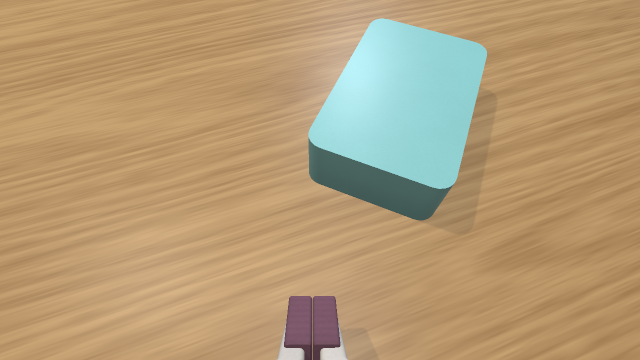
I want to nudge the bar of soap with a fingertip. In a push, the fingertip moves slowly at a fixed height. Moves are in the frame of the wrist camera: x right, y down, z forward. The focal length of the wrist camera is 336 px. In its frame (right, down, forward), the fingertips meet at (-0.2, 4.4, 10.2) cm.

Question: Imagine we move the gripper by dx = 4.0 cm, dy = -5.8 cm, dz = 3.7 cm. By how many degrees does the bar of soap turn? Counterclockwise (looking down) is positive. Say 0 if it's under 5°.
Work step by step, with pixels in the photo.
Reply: The push goes from (312, 325) to (411, 145).
In the photo, it goes mostly up.
The center of mass is at (399, 109).
The push's line passes right of the center of mass.
Pushing up, right of the center of mass, turns it counterclockwise.
Answer: 14
